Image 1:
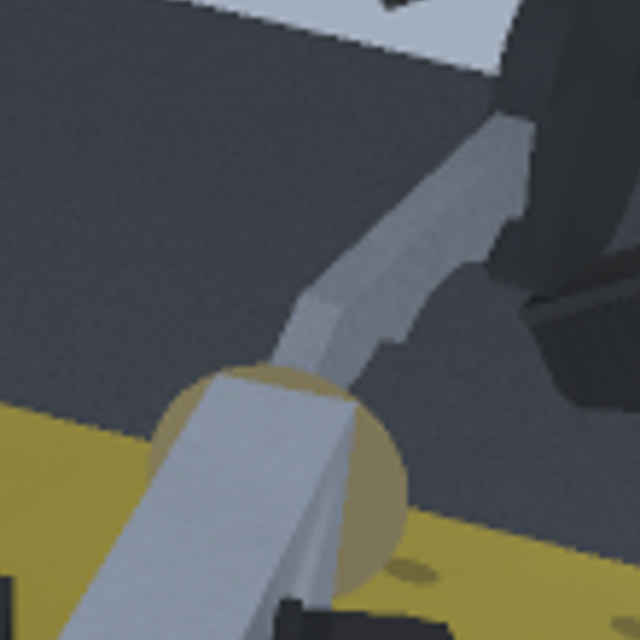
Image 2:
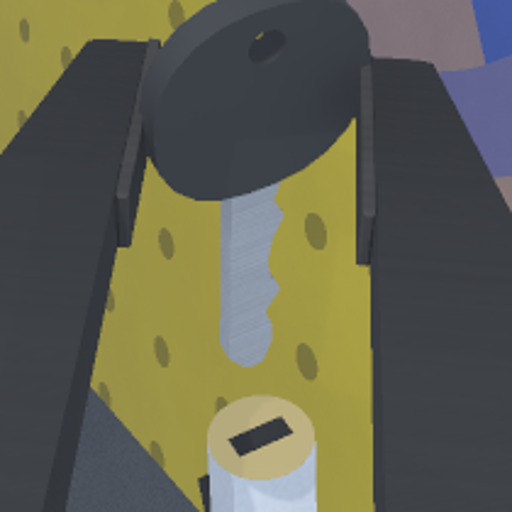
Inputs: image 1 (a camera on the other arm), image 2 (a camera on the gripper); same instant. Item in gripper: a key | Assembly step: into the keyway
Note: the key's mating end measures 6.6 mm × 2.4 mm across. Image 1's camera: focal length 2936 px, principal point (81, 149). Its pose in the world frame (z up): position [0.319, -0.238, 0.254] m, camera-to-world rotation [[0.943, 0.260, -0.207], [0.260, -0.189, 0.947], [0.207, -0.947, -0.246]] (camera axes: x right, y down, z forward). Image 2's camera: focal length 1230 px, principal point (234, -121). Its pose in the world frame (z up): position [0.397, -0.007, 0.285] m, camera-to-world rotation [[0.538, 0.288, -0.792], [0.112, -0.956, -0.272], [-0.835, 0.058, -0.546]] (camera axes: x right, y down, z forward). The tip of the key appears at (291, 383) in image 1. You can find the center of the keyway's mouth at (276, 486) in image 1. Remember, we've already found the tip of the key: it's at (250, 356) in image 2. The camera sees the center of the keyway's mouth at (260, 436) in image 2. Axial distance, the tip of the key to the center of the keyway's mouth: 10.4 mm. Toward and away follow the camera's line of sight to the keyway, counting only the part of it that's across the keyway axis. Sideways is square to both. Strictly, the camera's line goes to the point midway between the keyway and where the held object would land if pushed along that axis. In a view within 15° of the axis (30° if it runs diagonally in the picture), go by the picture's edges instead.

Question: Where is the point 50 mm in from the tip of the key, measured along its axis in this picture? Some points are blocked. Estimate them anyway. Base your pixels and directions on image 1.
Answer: (629, 52)
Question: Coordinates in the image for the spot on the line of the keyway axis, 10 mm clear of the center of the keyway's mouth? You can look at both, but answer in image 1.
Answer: (323, 396)
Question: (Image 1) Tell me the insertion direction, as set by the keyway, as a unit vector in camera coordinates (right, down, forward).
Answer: [-0.29, 0.35, -0.89]
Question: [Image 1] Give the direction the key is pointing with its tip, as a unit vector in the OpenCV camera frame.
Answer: [-0.49, 0.36, -0.80]
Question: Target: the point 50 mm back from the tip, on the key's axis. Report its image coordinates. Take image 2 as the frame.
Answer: (259, 19)
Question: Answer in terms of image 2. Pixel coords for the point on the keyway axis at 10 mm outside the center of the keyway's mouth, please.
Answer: (258, 368)
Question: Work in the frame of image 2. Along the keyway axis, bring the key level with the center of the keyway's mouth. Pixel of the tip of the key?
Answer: (252, 426)
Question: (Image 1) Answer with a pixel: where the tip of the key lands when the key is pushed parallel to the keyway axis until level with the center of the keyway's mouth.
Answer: (241, 476)
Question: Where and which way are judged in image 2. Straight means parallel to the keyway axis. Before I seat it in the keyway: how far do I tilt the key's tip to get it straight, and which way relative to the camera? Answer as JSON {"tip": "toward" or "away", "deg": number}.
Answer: {"tip": "toward", "deg": 12}
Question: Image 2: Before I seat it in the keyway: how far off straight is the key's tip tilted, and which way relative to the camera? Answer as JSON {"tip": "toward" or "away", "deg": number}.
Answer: {"tip": "away", "deg": 12}
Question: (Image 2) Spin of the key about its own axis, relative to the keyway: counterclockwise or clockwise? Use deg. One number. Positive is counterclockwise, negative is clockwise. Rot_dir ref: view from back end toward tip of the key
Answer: -1
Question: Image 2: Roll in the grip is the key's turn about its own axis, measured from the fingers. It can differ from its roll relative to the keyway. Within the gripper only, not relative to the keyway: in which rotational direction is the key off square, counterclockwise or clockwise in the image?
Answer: Counterclockwise
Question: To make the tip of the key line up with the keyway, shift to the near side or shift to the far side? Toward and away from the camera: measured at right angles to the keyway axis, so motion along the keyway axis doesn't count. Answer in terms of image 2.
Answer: Near side
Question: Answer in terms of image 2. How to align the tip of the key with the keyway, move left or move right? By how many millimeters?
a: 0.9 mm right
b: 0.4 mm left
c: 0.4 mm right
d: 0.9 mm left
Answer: a
